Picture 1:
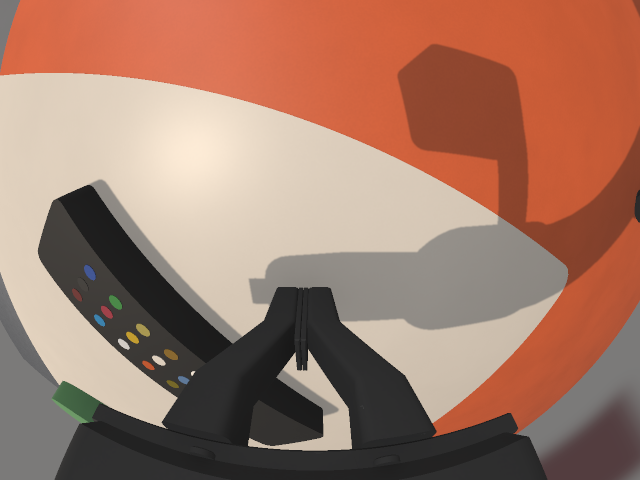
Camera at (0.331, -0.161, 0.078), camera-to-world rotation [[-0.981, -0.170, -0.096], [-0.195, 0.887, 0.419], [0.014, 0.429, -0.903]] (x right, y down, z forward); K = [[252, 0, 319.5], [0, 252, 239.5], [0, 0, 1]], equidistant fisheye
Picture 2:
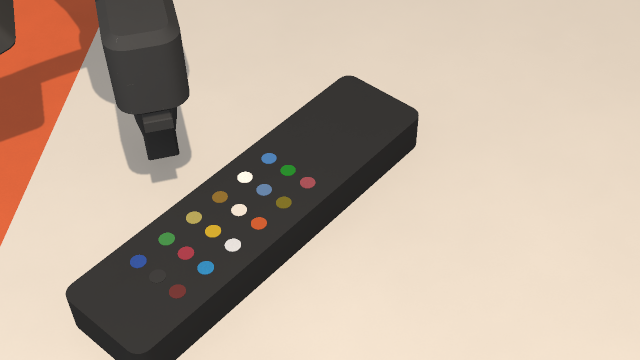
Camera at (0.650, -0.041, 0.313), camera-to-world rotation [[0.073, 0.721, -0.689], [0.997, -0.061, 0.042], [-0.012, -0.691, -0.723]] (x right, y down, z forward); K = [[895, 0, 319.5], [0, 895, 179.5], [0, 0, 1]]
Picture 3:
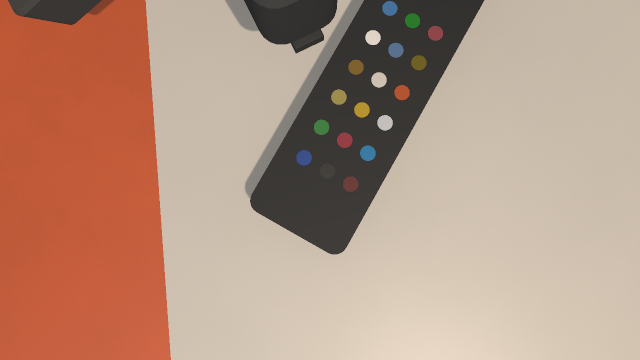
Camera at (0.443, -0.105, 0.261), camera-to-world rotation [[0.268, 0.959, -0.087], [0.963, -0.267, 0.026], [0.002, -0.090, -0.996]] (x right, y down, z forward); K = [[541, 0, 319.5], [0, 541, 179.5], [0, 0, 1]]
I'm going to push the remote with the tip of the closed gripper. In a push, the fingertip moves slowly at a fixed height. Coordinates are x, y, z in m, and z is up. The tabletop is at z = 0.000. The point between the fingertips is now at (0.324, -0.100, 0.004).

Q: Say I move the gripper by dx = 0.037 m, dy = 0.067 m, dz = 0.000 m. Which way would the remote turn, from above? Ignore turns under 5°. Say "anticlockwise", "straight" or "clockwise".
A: clockwise

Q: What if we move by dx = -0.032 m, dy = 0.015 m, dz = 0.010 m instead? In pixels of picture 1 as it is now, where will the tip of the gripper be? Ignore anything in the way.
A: (375, 357)
